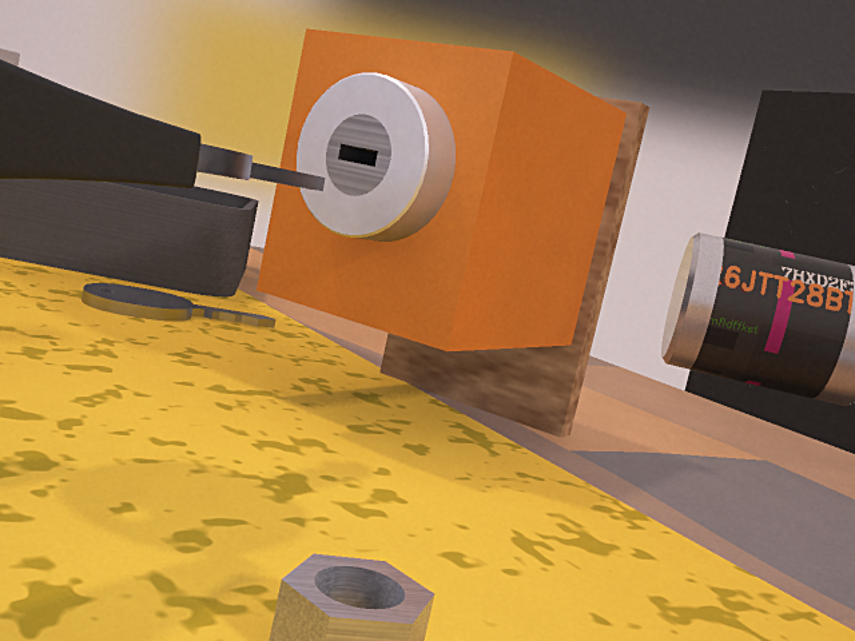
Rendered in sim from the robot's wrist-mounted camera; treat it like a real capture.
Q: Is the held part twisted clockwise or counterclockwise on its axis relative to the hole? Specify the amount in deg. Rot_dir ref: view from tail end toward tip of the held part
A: 3° counterclockwise
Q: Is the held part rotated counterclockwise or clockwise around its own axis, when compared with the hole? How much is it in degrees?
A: 3° counterclockwise
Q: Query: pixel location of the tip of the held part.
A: (318, 184)
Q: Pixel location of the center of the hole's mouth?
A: (357, 155)
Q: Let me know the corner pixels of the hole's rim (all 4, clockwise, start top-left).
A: (341, 143), (378, 150), (375, 166), (337, 159)
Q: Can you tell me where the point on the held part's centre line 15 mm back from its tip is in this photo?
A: (251, 170)
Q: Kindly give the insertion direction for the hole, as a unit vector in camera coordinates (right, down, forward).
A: [0.54, 0.00, 0.84]
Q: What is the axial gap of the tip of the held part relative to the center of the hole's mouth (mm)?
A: 8.2
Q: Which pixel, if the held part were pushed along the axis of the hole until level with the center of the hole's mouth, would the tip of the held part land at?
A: (350, 190)
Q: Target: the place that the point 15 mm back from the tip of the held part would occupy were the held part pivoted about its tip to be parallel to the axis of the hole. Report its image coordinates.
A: (251, 170)
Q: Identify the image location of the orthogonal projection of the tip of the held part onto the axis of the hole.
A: (326, 147)
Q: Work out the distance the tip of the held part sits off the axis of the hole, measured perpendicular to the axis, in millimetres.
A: 5.9
